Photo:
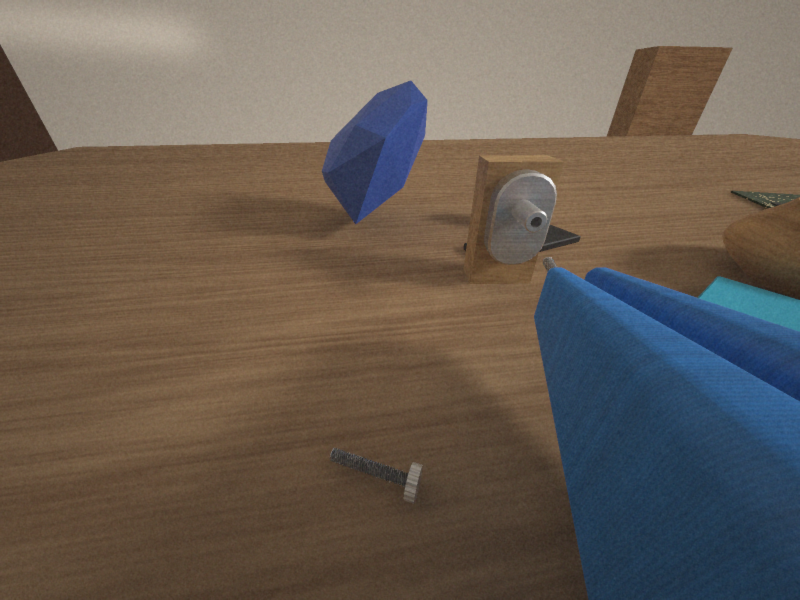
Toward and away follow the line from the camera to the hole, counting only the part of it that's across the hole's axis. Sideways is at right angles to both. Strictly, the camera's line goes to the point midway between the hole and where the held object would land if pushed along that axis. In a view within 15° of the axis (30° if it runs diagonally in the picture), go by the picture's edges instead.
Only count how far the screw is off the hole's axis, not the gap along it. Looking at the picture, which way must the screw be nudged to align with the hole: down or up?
Up
